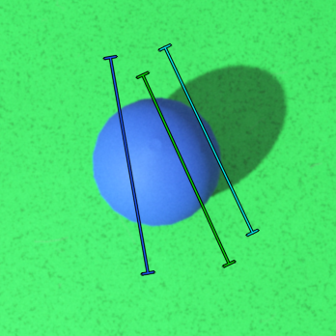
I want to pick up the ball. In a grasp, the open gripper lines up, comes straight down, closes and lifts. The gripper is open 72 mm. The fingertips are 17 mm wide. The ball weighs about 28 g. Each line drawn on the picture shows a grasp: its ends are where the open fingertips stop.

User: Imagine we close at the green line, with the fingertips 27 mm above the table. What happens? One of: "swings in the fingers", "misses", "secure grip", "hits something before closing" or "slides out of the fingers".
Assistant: secure grip
